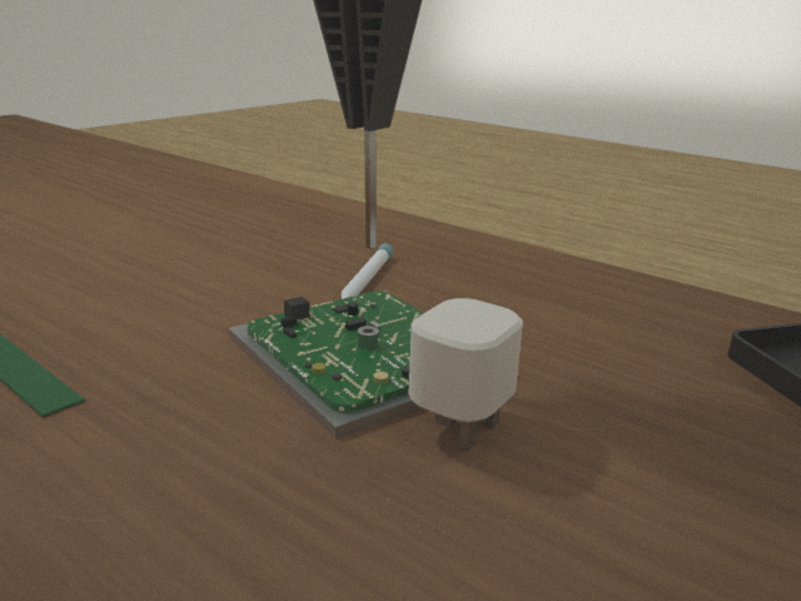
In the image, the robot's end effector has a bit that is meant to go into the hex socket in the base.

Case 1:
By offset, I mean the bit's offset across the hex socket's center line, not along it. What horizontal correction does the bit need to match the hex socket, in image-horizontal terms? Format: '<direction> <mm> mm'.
left 1.0 mm
